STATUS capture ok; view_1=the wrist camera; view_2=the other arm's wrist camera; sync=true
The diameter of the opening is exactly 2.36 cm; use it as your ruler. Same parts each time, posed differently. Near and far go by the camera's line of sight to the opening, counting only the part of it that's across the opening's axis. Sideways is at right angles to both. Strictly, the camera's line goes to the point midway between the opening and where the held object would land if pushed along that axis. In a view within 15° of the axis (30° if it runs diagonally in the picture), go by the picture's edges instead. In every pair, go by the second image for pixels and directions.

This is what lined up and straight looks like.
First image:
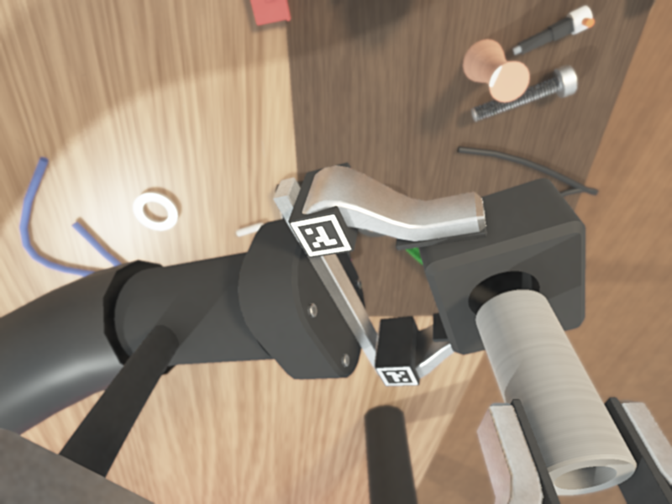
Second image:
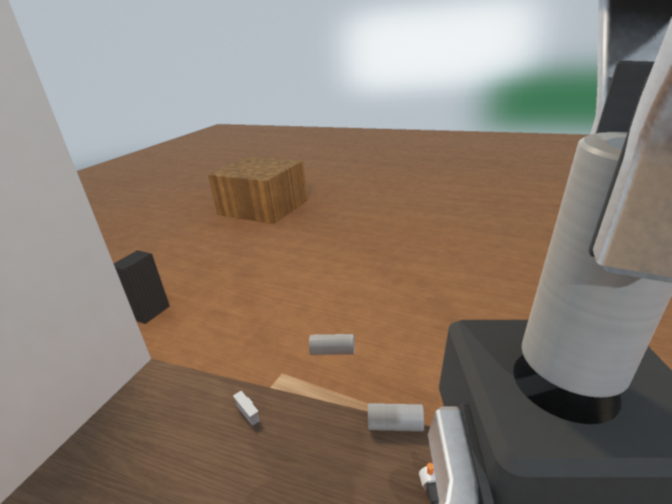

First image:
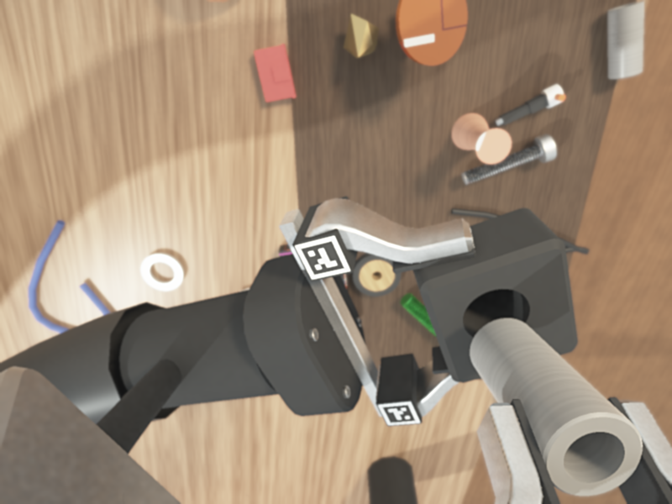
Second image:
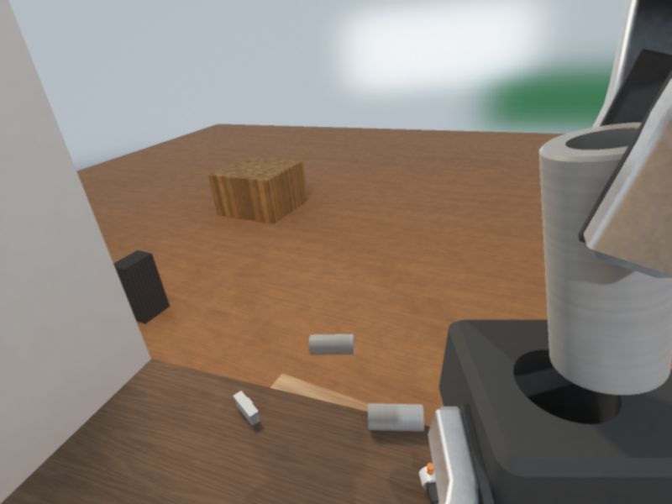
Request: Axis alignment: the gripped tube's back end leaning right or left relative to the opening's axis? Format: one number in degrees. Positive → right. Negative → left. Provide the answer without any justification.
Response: -14
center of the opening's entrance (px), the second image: [565, 383]
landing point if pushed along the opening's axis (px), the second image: [592, 390]
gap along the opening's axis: 10 mm

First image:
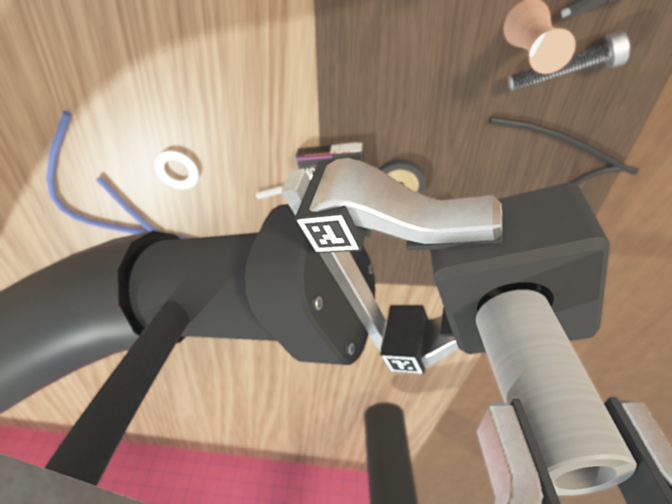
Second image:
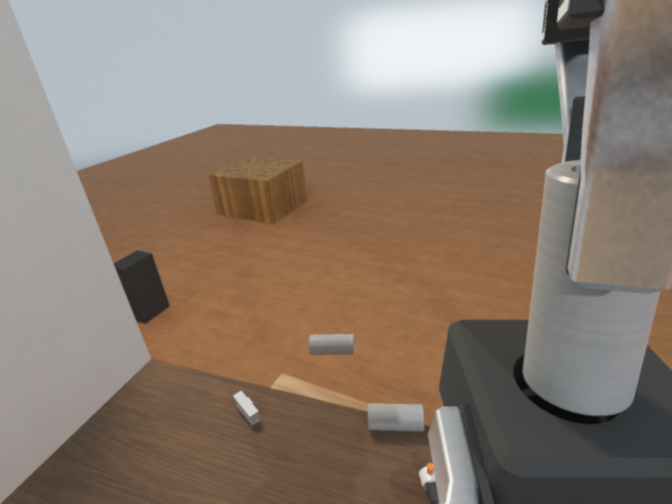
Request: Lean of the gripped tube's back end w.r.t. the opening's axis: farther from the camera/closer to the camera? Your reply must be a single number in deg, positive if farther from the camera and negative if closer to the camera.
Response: 3
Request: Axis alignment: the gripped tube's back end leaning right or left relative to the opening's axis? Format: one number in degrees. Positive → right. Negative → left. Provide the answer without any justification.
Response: -7
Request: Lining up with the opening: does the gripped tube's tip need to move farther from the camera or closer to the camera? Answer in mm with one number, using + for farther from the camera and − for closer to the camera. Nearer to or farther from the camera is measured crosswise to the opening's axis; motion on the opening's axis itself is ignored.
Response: 1
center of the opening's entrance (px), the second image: [565, 383]
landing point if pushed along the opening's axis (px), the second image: [572, 388]
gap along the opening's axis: 3 mm

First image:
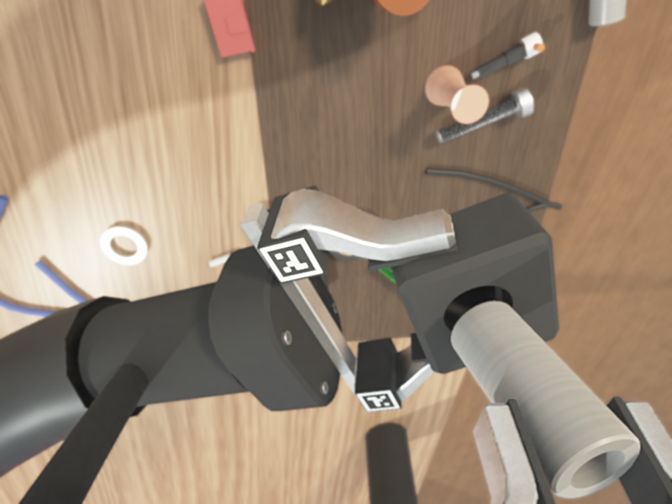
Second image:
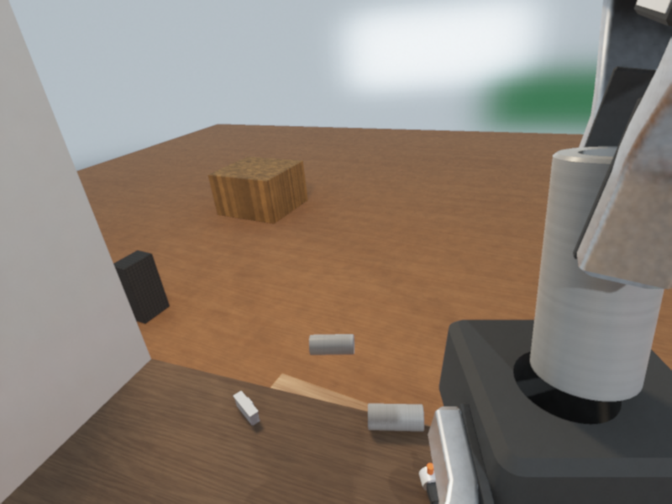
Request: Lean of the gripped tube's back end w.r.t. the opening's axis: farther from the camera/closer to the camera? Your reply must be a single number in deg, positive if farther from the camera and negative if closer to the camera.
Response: 6
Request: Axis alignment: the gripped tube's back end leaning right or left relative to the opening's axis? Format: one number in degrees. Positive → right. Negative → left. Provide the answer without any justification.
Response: -9
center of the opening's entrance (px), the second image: [565, 383]
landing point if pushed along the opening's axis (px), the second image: [576, 386]
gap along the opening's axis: 6 mm

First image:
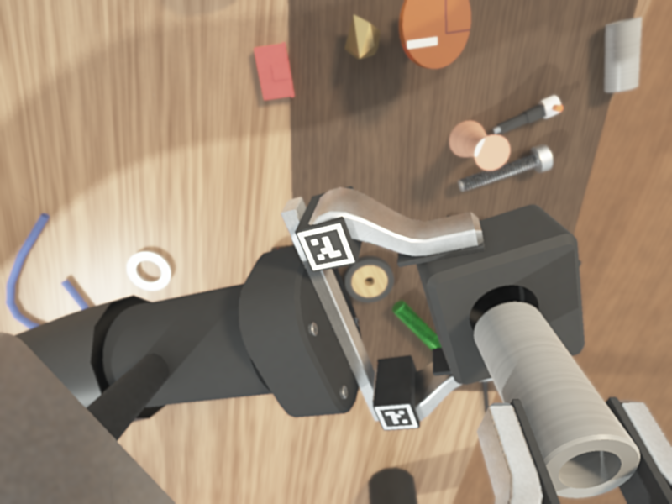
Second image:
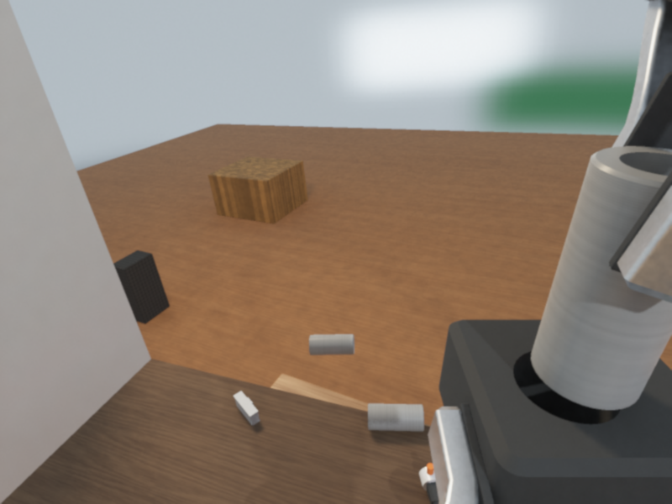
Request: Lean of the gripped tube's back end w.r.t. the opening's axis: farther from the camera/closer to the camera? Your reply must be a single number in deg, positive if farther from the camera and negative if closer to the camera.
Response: -1
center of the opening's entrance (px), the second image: [565, 383]
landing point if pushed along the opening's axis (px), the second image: [576, 386]
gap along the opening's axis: 5 mm
